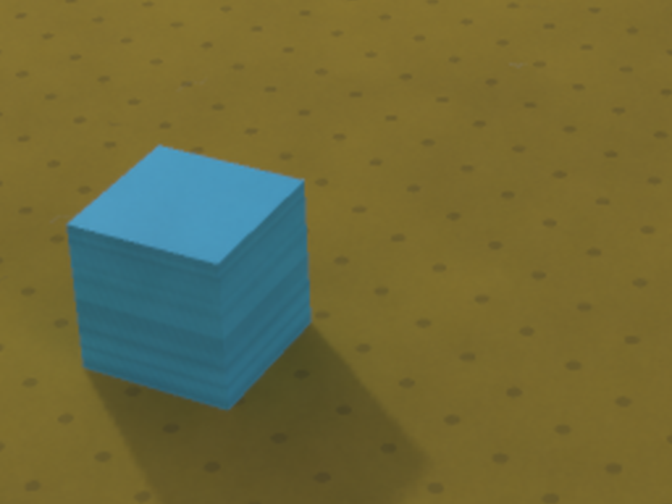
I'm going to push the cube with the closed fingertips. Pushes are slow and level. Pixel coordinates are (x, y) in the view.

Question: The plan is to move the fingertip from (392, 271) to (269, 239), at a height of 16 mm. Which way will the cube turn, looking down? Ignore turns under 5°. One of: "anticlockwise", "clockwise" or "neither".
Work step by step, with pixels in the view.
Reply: In the view, it goes mostly left.
The center of mass is at (192, 274). Projected to the push's height, it's at (191, 252).
The push's line passes above the center of mass.
Pushing left, above the center of mass, turns it counterclockwise.
Answer: anticlockwise
